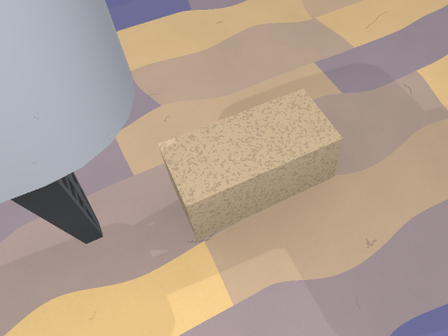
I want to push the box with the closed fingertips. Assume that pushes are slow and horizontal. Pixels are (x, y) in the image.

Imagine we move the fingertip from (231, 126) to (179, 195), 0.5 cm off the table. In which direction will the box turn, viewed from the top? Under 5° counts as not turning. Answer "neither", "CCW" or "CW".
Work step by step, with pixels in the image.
In the image, it goes mostly down.
The center of mass is at (252, 161). Projected to the push's height, it's at (253, 173).
The push's line passes left of the center of mass.
Pushing down, left of the center of mass, turns it counterclockwise.
Answer: CCW
